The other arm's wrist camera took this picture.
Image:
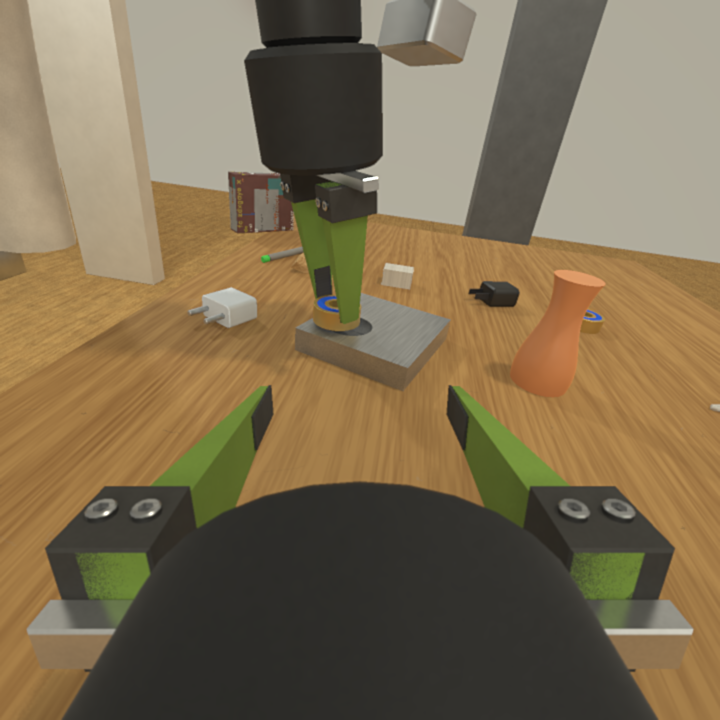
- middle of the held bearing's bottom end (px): (336, 320)
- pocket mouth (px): (349, 324)
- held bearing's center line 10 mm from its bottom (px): (337, 307)
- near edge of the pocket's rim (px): (348, 335)
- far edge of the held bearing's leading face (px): (337, 310)
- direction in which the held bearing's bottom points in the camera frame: [-0.10, 0.86, 0.51]
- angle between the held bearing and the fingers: 10 deg
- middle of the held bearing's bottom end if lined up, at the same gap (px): (349, 321)
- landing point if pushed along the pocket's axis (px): (336, 323)
